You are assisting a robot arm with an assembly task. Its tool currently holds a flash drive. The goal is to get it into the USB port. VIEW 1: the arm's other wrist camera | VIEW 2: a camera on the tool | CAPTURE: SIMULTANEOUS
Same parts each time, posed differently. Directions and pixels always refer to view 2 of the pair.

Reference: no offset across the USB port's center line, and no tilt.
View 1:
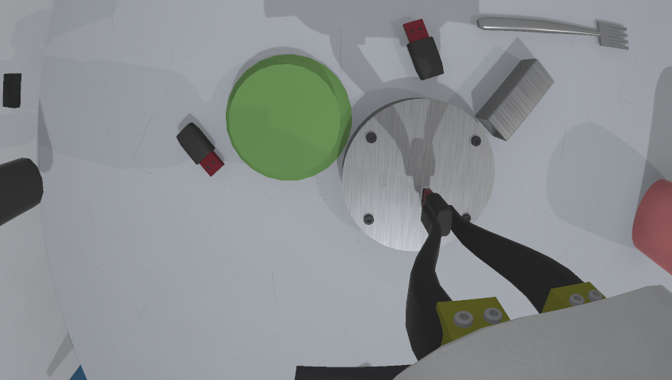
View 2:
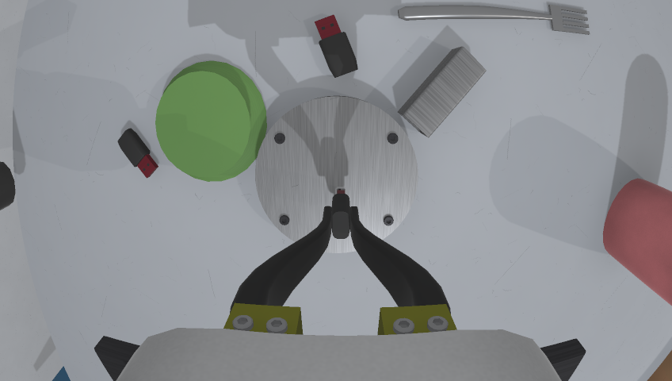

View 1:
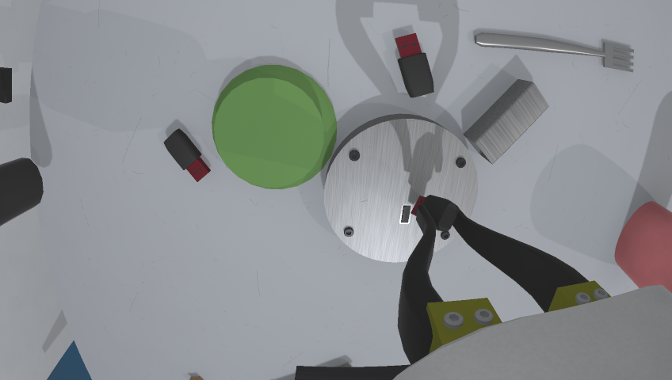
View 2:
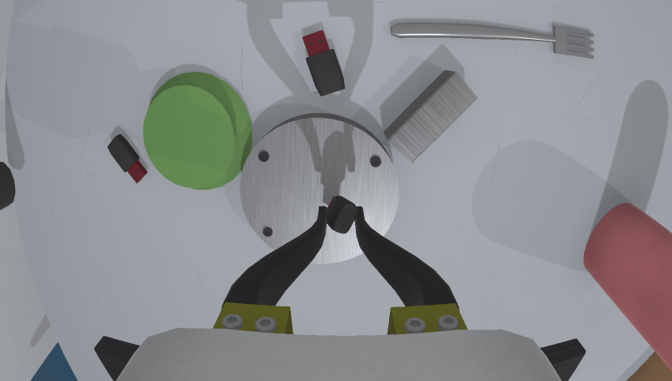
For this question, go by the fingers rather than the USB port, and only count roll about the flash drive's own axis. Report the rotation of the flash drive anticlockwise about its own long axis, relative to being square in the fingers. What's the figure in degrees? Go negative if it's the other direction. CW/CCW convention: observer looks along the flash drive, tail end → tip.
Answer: -29

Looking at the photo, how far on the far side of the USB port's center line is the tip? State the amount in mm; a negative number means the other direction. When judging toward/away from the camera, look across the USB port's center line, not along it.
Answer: -8

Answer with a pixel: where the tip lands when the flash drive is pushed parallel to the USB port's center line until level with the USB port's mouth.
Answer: (331, 203)

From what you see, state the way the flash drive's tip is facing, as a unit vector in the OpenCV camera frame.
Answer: [-0.21, -0.12, 0.97]

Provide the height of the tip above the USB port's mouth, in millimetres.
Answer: 4 mm

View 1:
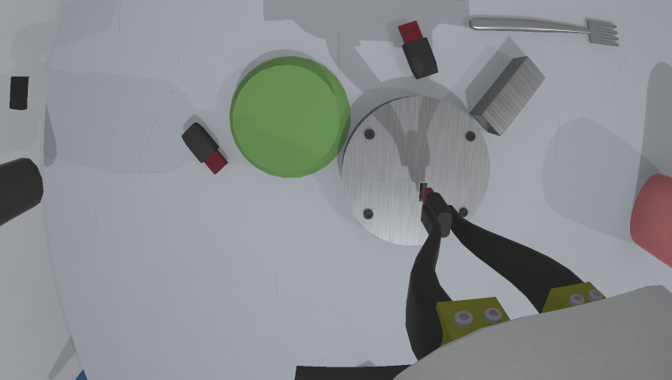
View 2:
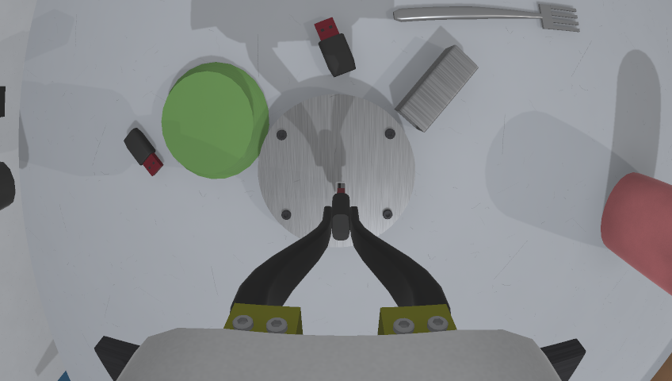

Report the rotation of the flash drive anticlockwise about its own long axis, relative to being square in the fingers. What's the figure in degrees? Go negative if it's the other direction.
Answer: 0

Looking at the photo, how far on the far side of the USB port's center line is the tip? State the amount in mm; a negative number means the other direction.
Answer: 0

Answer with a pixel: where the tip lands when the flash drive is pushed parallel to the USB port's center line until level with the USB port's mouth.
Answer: (341, 192)

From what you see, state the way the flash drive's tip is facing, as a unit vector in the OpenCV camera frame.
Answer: [0.02, -0.39, 0.92]

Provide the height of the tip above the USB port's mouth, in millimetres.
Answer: 9 mm
